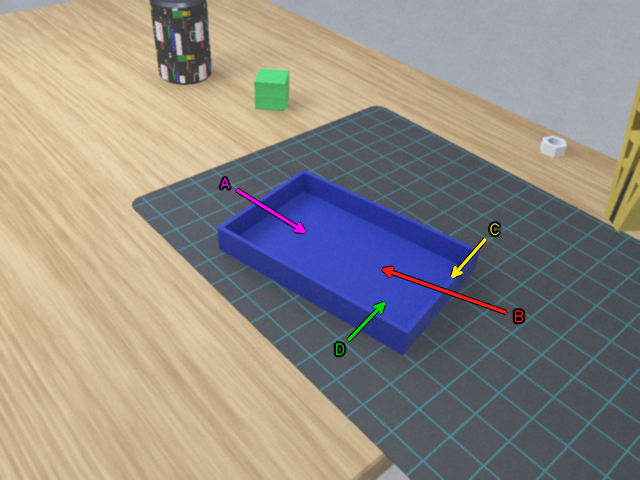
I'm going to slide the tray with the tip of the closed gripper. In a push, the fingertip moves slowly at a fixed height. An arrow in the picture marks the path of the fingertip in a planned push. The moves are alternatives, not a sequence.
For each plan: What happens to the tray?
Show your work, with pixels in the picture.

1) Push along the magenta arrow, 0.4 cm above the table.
Center of mass: (345, 254)
Path: (237, 190) to (303, 231)
The line of the push goes through the center of mass.
That leaves almost no lever to turn it.
Answer: It slides along with almost no turn.

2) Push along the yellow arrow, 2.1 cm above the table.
Center of mass: (345, 254)
Path: (484, 239) to (453, 275)
Looking along the push, its line passes 9.6 cm left of the center of mass.
Pushing on the left turns it clockwise.
Answer: It slides, and turns clockwise by about 15° (seen from above).
